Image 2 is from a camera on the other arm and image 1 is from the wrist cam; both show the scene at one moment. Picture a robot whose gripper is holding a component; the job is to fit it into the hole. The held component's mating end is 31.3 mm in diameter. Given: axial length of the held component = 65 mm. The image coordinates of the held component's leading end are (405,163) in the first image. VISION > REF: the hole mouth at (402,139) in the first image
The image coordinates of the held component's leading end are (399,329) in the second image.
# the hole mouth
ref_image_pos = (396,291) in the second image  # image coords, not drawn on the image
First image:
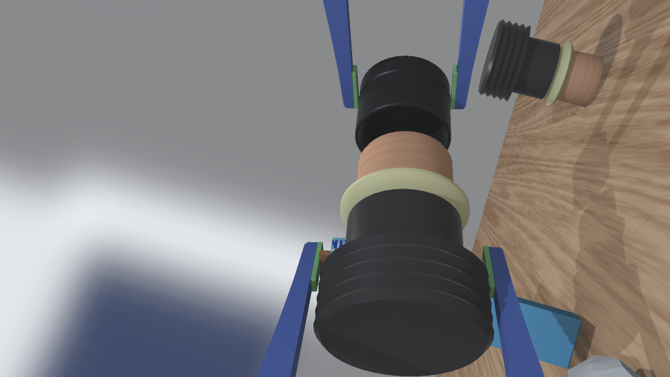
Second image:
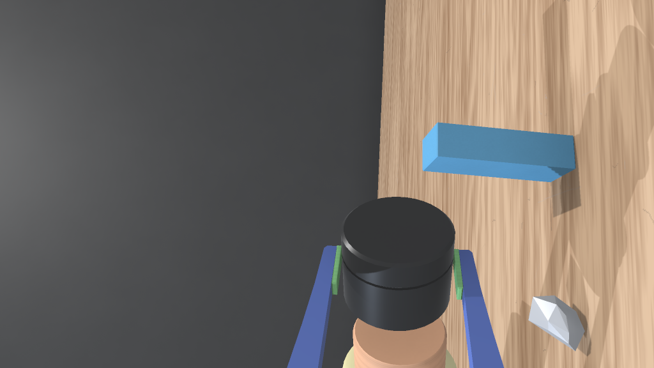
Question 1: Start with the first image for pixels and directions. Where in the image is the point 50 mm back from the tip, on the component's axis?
(402,292)
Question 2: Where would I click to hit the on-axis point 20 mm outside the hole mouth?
(400,182)
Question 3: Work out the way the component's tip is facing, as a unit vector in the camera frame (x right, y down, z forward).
[0.09, -0.76, 0.65]
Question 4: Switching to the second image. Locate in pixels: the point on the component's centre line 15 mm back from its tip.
(399,360)
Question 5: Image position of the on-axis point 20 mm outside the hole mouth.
(395,334)
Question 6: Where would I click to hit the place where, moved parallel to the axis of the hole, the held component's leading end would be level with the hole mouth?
(400,298)
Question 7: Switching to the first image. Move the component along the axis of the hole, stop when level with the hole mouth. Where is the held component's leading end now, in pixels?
(406,133)
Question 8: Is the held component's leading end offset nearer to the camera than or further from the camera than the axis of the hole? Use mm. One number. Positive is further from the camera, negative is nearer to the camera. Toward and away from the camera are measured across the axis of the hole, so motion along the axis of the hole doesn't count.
-3.1
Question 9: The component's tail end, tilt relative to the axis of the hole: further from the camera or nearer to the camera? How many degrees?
nearer, 1°
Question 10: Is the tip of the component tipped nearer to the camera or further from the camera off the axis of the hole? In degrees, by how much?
further, 1°
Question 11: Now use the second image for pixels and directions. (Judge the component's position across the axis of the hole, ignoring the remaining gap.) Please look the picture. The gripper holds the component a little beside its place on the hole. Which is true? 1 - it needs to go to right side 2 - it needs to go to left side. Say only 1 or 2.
2
